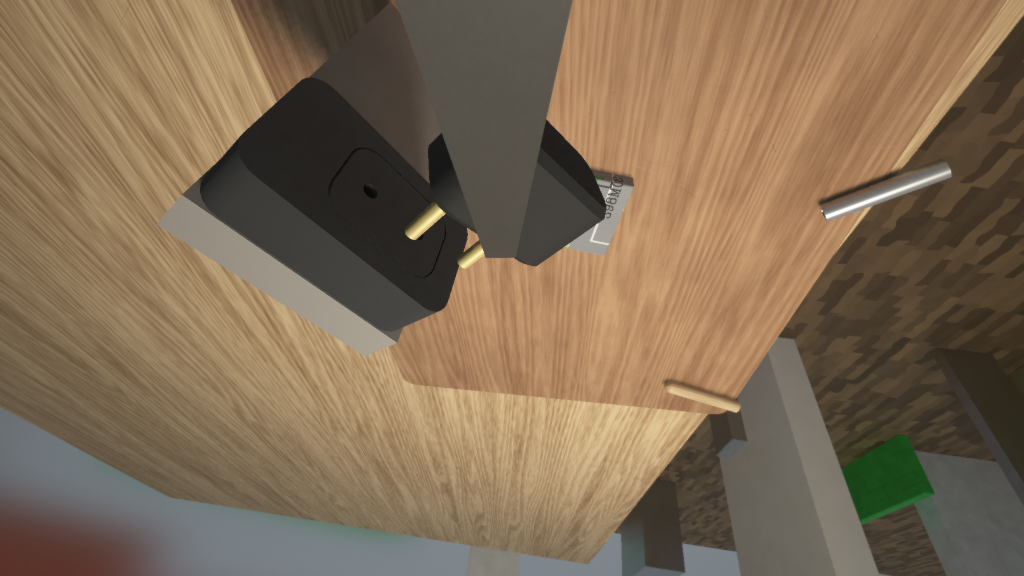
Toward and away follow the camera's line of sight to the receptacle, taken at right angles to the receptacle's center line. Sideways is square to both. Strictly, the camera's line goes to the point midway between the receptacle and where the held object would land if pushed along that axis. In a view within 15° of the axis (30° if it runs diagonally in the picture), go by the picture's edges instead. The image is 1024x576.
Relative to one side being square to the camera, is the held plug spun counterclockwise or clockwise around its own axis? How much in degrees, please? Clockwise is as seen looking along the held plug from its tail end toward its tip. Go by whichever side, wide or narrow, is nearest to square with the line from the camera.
34° counterclockwise

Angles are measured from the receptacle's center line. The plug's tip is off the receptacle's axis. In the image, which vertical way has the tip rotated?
Down

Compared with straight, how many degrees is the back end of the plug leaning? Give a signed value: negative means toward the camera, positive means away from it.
+7°

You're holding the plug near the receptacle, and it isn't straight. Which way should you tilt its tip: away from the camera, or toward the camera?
away

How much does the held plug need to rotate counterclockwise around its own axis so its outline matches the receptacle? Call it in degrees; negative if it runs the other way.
-13

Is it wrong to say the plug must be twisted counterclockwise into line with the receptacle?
Yes

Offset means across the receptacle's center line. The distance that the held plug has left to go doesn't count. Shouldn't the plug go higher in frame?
Yes

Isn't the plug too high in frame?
No

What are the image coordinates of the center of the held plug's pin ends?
(436, 249)

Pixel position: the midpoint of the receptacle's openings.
(394, 212)

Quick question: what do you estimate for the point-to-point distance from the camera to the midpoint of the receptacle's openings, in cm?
14.0 cm

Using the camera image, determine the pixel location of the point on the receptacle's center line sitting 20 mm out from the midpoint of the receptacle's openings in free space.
(439, 182)

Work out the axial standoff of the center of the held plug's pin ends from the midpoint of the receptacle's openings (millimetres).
11.6

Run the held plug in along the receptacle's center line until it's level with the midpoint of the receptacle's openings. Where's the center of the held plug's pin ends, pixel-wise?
(410, 264)
